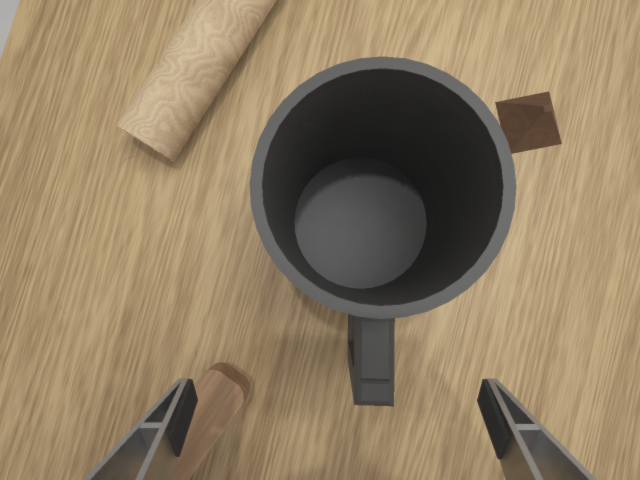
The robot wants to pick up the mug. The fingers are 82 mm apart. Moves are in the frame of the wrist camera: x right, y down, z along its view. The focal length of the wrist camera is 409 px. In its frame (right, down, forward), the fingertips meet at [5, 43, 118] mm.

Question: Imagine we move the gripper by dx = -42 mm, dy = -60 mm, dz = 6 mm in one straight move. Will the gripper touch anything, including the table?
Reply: Yes.

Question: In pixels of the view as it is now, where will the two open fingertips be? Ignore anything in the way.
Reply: [64, 187] and [331, 183]

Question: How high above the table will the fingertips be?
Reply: 89 mm

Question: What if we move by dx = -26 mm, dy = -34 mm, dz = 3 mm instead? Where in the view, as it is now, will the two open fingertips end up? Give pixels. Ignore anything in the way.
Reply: [112, 271] and [388, 268]

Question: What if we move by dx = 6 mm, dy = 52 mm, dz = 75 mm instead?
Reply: [257, 441] and [430, 442]
